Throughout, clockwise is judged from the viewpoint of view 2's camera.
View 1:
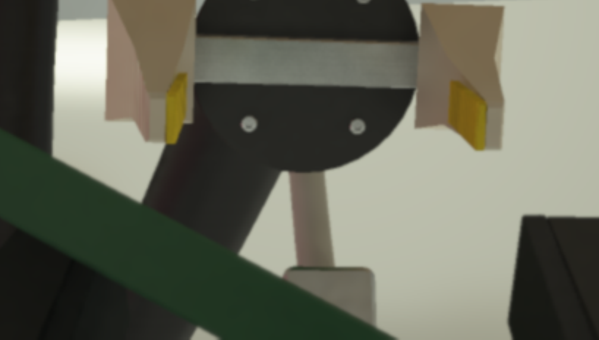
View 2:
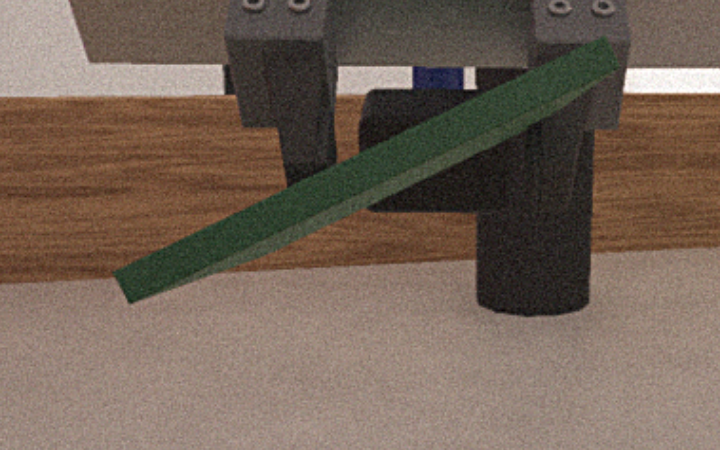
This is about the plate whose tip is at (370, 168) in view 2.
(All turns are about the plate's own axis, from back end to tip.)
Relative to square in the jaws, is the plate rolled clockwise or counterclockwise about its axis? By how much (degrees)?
26° counterclockwise
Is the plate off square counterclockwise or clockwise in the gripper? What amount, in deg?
26° counterclockwise
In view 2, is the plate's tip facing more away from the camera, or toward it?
toward
